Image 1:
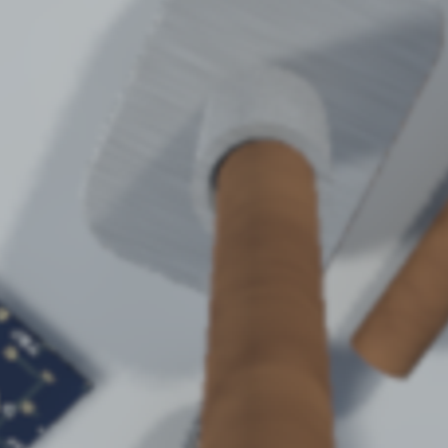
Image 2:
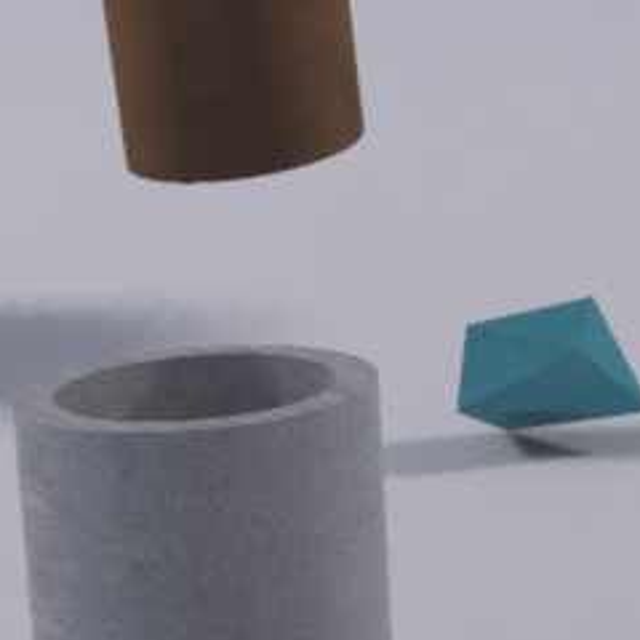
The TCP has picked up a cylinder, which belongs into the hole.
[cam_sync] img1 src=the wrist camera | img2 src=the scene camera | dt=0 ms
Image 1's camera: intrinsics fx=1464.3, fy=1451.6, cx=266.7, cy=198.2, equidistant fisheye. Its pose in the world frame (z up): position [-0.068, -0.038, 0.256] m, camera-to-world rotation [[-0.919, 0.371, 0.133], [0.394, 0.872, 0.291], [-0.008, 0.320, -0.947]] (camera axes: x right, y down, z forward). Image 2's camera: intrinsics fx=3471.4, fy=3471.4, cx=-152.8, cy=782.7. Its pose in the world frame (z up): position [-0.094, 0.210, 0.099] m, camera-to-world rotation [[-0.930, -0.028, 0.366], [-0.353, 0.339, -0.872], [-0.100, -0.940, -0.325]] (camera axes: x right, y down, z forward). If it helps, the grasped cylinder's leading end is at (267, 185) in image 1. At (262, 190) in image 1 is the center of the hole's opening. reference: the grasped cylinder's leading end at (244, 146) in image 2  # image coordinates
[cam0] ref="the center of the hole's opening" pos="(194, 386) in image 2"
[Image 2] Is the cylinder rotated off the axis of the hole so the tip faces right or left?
Right
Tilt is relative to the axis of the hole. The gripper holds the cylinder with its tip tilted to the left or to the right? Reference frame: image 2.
The tip is tilted to the right.
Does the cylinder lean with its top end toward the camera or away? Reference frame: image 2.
toward
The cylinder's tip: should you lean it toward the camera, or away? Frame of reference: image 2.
toward
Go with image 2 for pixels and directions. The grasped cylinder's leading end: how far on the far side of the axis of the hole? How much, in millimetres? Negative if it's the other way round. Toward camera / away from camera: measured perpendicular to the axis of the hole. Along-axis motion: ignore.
+3.4
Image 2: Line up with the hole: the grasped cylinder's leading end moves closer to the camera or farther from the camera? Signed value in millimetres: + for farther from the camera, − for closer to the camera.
-3.4
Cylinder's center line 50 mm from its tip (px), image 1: (267, 382)
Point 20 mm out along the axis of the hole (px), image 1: (261, 237)
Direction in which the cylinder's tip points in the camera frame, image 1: [0.00, -0.43, 0.90]
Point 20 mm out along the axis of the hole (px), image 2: (169, 31)
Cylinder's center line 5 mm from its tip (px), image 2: (233, 60)
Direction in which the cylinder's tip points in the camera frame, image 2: [0.17, 0.90, 0.41]
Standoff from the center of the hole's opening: 12.8 mm
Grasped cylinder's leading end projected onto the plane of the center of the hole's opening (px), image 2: (258, 367)
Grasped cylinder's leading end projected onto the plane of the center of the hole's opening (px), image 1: (267, 157)
